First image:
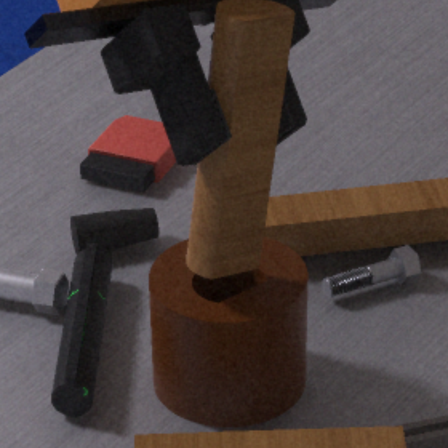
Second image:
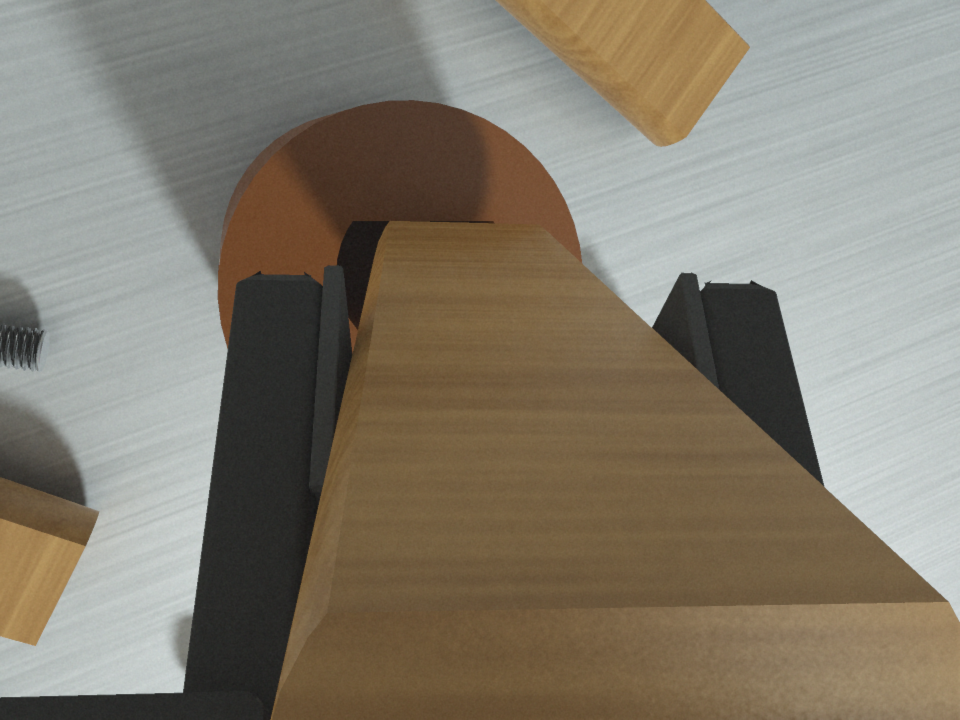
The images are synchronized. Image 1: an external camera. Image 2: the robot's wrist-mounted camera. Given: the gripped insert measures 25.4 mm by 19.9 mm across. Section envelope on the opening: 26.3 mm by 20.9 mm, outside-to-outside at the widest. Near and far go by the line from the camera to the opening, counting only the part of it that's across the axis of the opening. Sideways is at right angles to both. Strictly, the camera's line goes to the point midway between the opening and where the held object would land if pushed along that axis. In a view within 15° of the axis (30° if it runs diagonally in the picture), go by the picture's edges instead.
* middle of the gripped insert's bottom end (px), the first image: [222, 265]
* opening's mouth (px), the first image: [229, 281]
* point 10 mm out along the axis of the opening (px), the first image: [229, 257]
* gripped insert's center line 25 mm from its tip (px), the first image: [231, 198]
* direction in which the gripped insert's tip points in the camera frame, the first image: [-0.09, 0.86, 0.51]
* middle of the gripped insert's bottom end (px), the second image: [463, 274]
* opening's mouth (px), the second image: [424, 272]
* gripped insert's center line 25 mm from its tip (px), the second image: [478, 319]
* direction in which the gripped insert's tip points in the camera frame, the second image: [-0.08, -0.30, 0.95]
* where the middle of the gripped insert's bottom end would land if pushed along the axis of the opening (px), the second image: [448, 265]
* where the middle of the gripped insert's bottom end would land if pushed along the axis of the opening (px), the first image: [222, 287]
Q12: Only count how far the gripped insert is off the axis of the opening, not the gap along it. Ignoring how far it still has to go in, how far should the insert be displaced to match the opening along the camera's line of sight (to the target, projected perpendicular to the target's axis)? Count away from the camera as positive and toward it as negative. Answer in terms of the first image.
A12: +3.0 mm
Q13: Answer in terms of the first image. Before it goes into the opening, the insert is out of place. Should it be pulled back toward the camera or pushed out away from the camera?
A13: Pushed out
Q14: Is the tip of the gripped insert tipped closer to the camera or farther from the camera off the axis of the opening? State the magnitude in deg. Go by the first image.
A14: 9 degrees closer
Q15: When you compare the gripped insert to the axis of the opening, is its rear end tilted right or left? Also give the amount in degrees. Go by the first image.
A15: 8 degrees right
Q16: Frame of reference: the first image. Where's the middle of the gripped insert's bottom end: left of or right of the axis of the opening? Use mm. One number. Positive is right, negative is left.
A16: -2.3
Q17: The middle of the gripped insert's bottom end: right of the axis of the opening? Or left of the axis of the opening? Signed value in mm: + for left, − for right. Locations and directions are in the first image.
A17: +2.3
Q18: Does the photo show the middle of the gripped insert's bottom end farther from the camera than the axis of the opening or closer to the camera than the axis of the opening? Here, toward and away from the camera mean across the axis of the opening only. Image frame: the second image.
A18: farther
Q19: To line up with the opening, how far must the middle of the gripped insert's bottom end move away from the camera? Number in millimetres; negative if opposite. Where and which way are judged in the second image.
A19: -2.6
